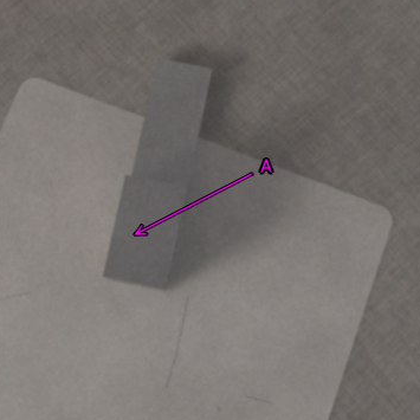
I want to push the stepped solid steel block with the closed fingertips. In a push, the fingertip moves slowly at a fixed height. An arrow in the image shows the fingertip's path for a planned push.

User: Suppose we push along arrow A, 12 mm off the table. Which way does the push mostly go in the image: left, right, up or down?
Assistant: left

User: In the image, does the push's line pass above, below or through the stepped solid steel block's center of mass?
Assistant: Below it

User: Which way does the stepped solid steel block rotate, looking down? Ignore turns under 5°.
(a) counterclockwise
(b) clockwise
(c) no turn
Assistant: b
